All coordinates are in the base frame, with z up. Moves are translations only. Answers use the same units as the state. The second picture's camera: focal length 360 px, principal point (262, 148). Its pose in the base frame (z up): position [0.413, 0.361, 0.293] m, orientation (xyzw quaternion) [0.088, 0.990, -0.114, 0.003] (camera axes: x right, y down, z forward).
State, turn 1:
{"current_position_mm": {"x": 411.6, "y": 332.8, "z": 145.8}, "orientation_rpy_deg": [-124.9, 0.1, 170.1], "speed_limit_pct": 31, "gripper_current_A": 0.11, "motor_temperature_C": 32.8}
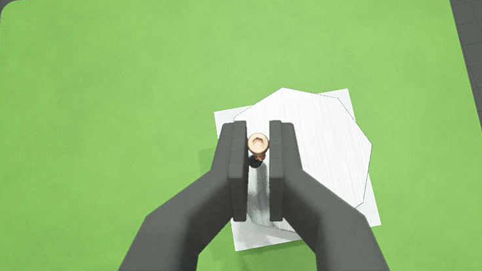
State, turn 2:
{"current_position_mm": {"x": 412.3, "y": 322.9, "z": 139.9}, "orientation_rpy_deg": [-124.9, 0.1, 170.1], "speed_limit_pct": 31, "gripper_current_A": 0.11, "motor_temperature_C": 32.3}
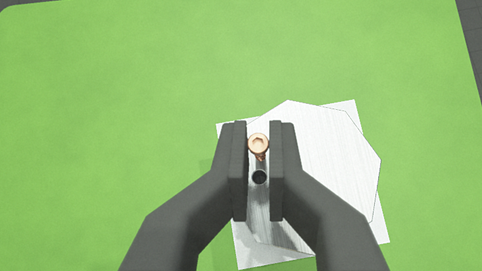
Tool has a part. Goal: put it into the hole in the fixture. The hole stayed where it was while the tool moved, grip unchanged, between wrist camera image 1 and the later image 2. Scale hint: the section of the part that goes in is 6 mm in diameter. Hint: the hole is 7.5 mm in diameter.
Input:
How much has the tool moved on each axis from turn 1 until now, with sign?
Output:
{"x": 0.7, "y": -9.9, "z": -5.9}
